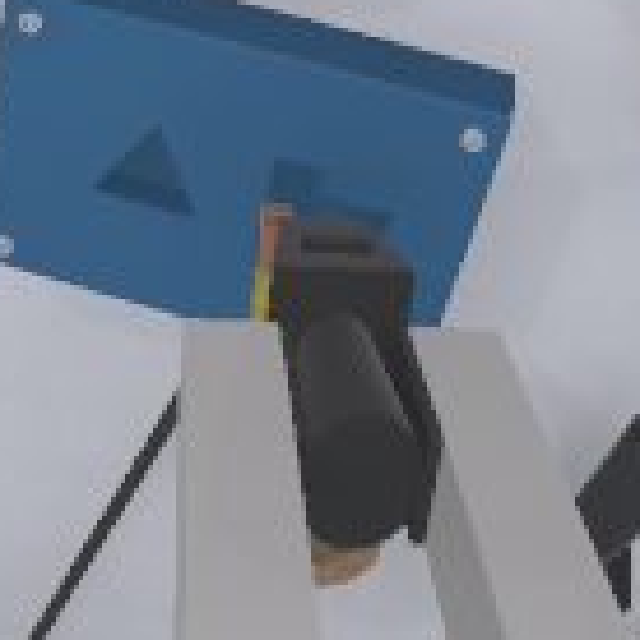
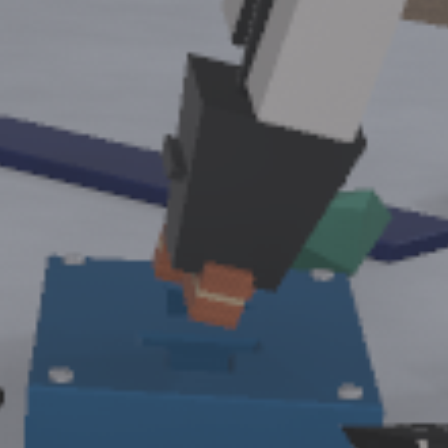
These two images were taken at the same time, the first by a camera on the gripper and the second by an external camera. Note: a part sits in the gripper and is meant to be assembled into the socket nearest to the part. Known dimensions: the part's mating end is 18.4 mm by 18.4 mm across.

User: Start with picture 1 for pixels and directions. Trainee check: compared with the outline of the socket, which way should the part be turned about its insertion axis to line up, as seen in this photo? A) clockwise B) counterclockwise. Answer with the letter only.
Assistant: A

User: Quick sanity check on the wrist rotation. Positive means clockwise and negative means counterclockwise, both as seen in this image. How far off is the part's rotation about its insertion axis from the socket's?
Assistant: -9°

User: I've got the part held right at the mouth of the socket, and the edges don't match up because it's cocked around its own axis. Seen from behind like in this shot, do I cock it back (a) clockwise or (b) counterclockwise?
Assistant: a

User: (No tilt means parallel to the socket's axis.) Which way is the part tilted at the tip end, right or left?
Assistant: Left

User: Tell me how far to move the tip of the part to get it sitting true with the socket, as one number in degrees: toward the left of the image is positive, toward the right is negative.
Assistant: -11°

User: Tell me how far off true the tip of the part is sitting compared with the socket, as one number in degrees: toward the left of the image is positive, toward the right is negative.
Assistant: 11°

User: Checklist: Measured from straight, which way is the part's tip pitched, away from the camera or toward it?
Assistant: The tip is pitched 14° away from the camera.

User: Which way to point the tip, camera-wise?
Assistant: Toward the camera.
